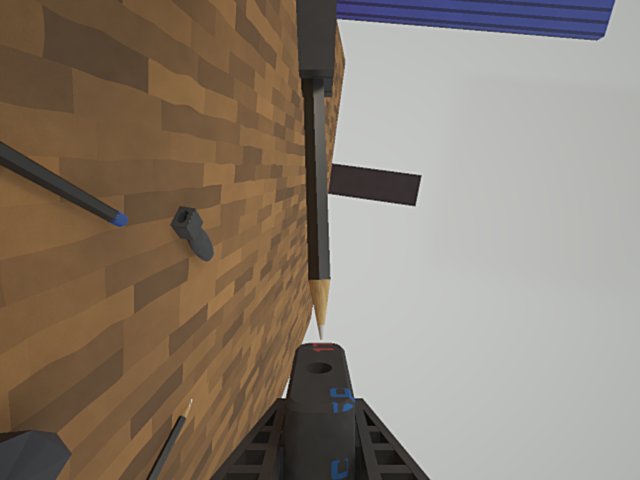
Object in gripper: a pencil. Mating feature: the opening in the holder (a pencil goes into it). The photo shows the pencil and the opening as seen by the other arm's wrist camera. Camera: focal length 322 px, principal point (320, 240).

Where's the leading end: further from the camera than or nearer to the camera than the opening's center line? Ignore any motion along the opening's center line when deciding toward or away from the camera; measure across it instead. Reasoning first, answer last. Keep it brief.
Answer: Leading end at (321, 339), opening at (318, 367)
Gap along the axis ≈ 11.9 mm
Pushed straight in, it lands at (321, 384)
Its miss has a component of 16.2 px nearer to the camera
Scale that way ≈ 1.57 px/mm
Offset = 16.2 / 1.57 = 10.3 mm
Final answer: Nearer
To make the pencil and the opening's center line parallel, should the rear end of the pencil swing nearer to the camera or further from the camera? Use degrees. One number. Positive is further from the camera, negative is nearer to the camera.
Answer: -10
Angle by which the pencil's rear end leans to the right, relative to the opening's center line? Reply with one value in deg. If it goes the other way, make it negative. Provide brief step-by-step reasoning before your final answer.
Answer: Leading end at (321, 339)
50 mm back along its center line: (315, 161)
If it were straight, that would be at (321, 151)
The difference has a component of 5.8 px to the left
At about 3.62 px/mm, that's 5.8 / 3.62 = 1.6 mm
Its rear end leans asin(1.6 / 50) = 2° that way, so its leading end points to the right
Final answer: -2
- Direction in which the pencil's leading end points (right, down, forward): [0.03, 0.99, -0.15]
